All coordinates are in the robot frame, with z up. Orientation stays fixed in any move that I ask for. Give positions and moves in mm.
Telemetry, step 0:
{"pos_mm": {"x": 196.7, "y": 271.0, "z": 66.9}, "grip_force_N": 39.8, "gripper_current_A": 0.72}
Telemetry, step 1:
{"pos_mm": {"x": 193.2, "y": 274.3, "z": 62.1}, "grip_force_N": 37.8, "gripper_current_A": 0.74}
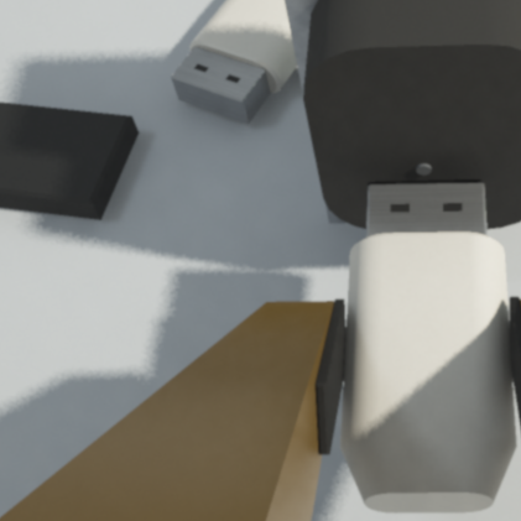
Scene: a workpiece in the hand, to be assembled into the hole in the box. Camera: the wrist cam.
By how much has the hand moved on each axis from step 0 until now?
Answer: {"x": -3.5, "y": 3.3, "z": -4.8}
